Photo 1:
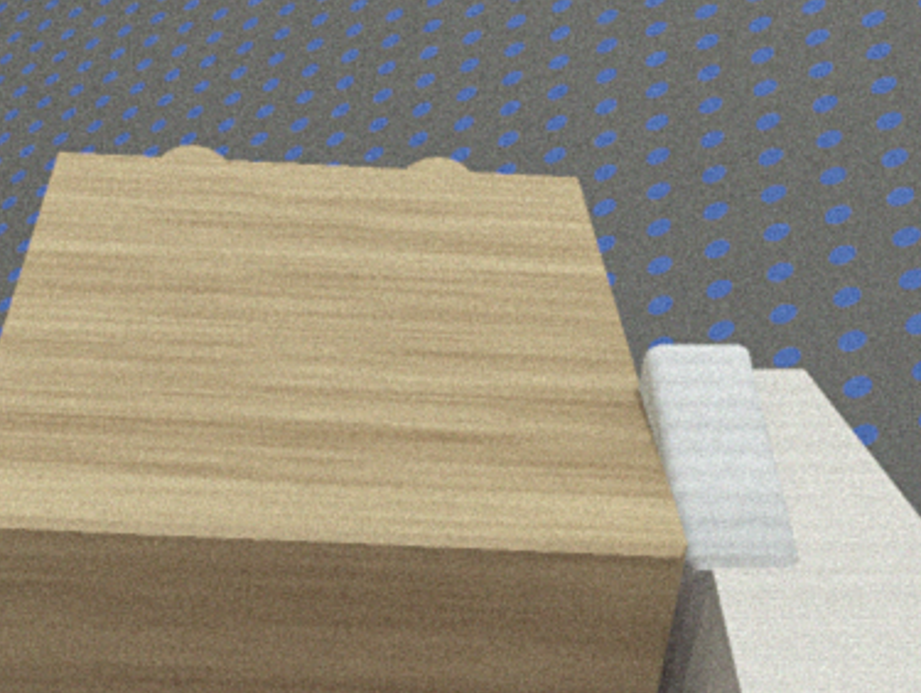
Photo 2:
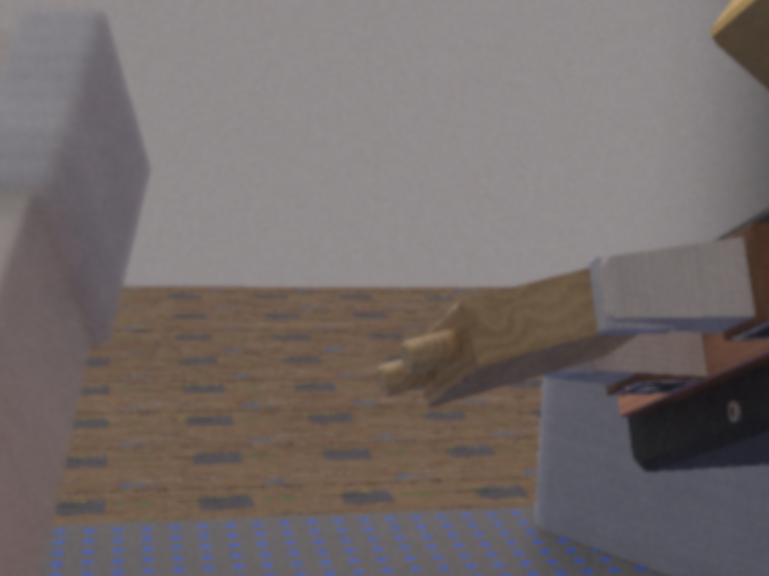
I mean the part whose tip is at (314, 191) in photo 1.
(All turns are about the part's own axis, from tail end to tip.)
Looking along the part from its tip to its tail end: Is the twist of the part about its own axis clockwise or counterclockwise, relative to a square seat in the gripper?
counterclockwise
